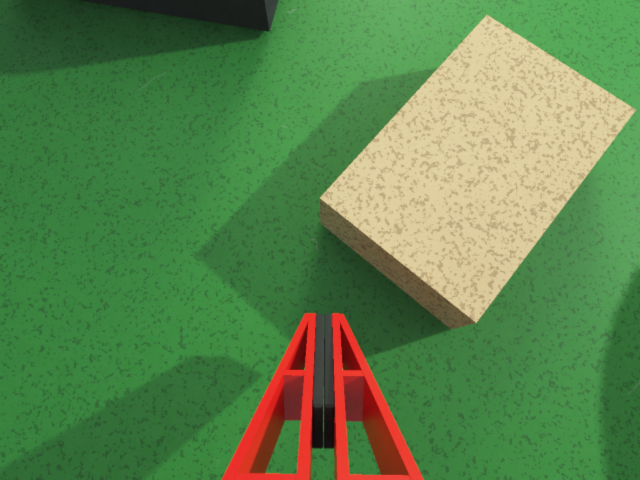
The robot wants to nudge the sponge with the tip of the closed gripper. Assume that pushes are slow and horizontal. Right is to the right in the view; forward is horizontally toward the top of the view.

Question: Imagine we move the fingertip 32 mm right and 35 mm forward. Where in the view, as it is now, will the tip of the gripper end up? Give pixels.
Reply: [423, 219]

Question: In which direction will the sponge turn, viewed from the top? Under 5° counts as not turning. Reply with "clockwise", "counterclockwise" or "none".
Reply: none
